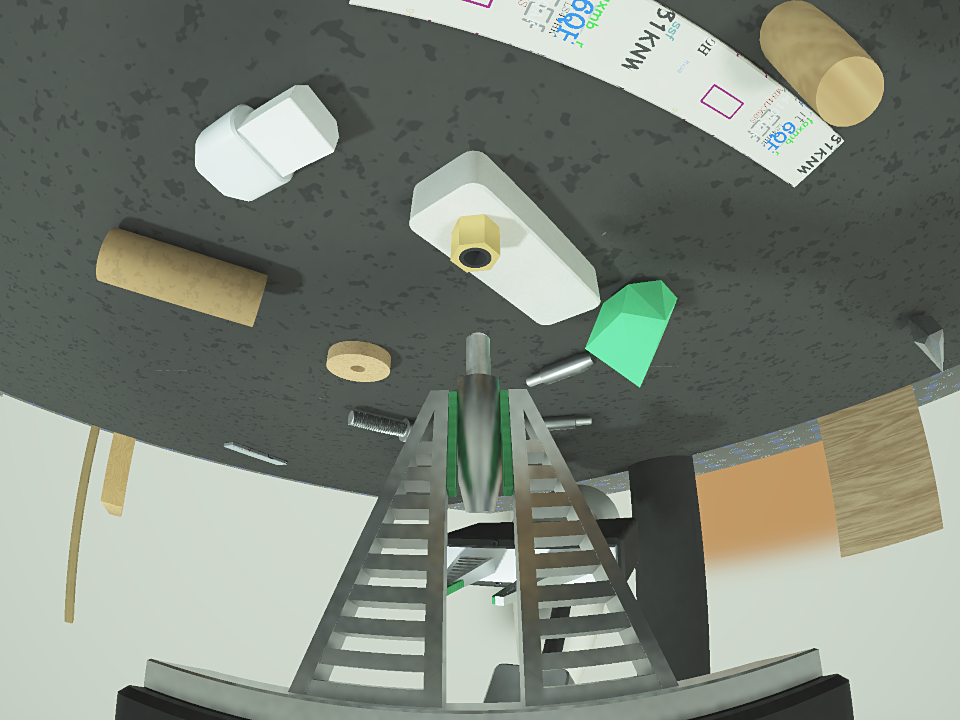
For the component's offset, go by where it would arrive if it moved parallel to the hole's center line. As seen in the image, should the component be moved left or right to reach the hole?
Left

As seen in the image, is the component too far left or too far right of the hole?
Too far right

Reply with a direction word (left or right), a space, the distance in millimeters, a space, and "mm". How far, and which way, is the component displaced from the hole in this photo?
right 1 mm

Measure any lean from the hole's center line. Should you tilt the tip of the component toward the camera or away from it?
away

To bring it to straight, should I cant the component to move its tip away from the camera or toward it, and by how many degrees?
Tip away from the camera, 4°

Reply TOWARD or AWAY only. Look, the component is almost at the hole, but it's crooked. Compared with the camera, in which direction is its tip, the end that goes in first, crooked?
TOWARD
